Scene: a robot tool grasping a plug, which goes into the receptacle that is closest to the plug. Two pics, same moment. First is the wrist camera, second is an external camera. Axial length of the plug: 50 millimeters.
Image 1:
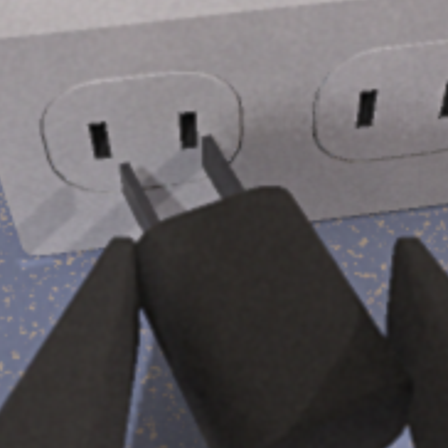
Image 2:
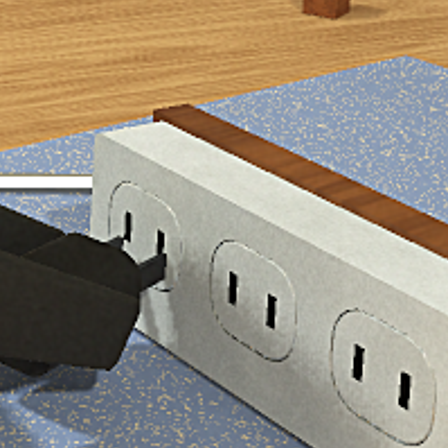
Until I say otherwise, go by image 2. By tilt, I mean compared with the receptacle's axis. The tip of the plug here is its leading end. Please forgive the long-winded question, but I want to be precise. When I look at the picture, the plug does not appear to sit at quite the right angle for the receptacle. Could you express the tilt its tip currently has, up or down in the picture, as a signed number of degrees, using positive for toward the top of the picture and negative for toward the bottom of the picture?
+8°
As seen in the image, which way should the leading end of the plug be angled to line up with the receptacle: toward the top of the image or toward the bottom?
bottom
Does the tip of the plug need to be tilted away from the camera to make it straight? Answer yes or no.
no
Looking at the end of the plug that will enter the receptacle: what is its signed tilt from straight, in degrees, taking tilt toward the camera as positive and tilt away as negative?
-14°
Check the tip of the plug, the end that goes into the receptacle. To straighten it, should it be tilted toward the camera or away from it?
Toward the camera
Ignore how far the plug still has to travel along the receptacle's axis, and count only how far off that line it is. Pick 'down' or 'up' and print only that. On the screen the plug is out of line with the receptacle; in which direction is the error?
down
